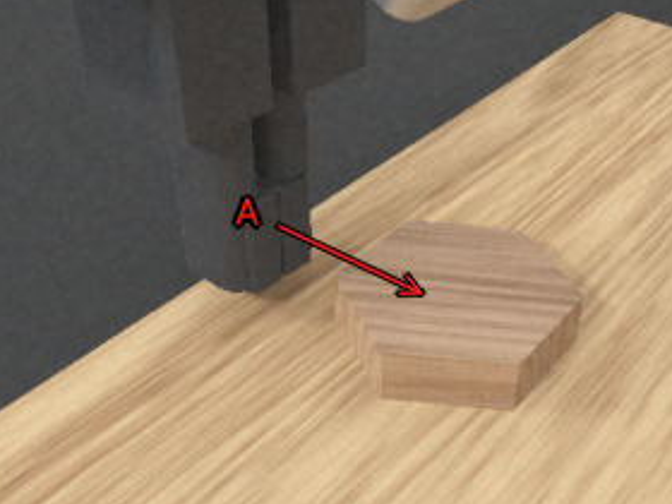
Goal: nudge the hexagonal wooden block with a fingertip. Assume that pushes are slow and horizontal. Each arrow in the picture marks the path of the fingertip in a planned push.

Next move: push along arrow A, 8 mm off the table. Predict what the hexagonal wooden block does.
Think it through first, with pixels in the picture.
The push goes from (278, 226) to (420, 292).
In the picture, it goes mostly right.
The center of mass is at (456, 308).
The push's line passes through the center of mass.
Pushing right, through the center of mass, slides it with almost no turn.
Answer: It slides along with almost no turn.
